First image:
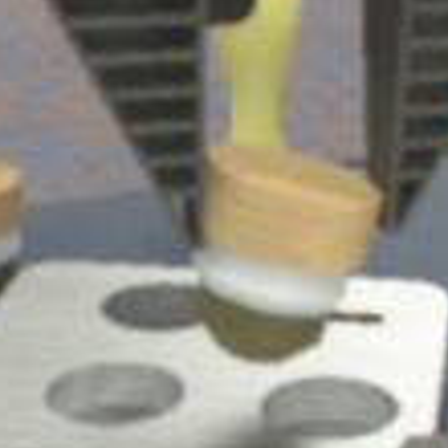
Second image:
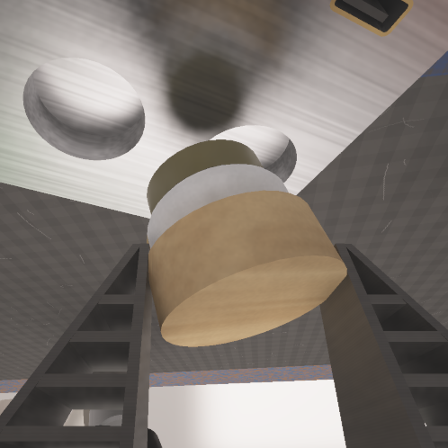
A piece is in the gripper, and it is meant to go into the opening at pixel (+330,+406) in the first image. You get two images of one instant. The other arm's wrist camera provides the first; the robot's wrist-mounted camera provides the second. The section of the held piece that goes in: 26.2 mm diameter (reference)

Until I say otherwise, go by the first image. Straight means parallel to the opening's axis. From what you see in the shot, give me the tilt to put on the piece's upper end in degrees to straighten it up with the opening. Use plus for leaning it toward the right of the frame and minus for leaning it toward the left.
-14°
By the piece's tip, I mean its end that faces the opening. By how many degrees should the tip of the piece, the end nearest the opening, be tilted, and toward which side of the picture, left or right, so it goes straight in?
14° to the right
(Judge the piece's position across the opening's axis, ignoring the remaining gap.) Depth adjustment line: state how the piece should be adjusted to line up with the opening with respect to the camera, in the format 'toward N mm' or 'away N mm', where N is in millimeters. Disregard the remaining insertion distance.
toward 5 mm
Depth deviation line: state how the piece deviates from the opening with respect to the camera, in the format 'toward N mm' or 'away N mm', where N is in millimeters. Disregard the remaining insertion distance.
away 5 mm
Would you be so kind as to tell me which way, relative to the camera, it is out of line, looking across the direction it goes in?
Away from the camera
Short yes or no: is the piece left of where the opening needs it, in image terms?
Yes
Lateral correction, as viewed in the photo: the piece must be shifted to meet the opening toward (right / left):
Right
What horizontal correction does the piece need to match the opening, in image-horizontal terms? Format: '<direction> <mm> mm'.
right 15 mm
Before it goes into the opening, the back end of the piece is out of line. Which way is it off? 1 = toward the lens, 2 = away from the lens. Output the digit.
2
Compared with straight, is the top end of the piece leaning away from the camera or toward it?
Away
